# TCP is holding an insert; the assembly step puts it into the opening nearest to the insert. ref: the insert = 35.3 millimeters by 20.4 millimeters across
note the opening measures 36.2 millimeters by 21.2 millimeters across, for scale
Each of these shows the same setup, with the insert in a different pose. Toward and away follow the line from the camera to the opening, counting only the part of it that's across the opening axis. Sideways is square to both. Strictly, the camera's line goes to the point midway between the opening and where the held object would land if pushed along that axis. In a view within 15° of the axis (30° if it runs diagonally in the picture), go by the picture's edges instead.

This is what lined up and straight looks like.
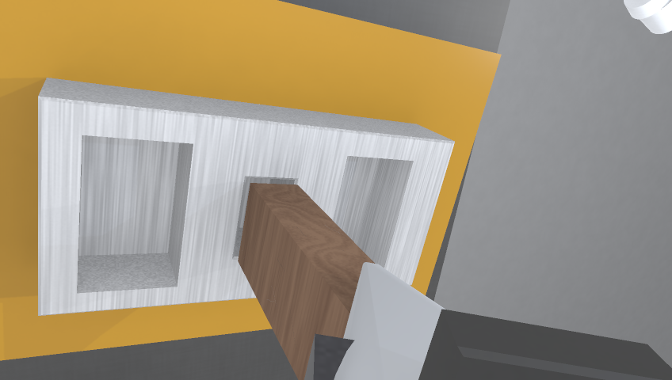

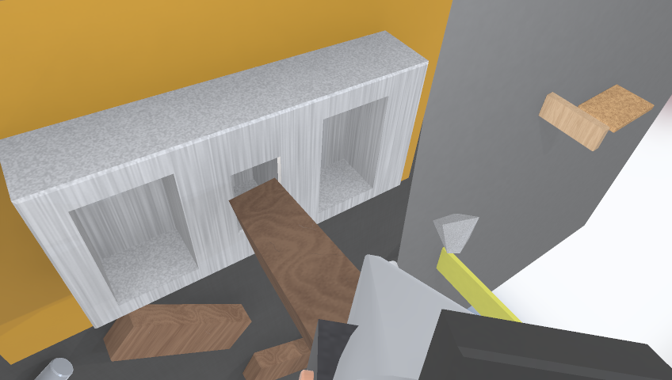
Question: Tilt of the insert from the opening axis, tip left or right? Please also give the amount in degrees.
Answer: 0°

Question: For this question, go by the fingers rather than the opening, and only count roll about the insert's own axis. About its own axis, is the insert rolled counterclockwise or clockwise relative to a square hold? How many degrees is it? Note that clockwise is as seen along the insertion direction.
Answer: 31° counterclockwise

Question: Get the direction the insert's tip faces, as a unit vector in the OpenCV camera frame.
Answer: [-0.43, -0.38, 0.82]
